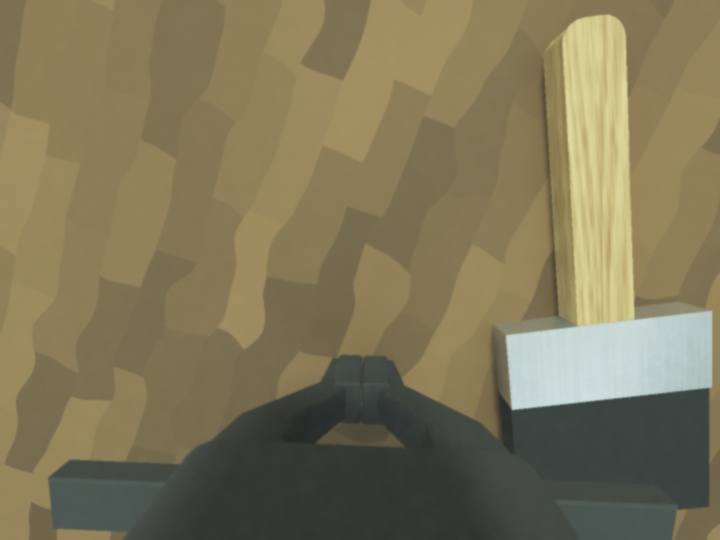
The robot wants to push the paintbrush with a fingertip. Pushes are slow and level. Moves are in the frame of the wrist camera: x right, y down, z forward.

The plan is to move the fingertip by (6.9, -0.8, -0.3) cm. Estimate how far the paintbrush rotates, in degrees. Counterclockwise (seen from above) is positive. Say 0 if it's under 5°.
0
